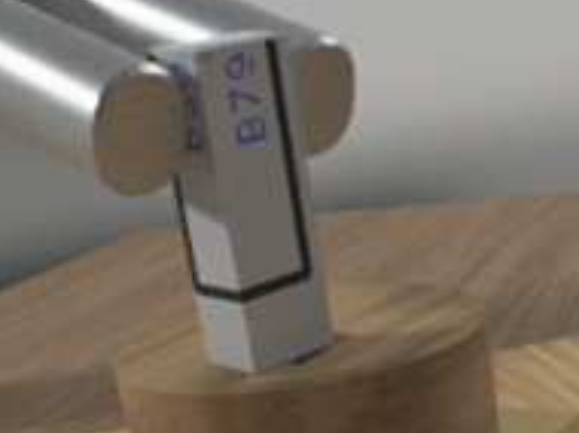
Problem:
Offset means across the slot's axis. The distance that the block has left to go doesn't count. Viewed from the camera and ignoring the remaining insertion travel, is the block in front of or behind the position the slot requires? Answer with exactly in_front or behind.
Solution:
in_front
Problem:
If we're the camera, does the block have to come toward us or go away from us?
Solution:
away from us
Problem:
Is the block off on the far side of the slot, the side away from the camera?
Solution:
No
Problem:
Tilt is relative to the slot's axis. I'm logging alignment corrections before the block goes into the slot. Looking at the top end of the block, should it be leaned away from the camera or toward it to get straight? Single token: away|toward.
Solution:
away
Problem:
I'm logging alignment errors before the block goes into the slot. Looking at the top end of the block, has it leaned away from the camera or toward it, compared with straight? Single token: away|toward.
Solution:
toward
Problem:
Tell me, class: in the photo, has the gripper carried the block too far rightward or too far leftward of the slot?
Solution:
It has carried it too far leftward.
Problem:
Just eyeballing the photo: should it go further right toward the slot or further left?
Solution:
It should go further right.
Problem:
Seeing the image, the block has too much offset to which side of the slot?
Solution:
The left
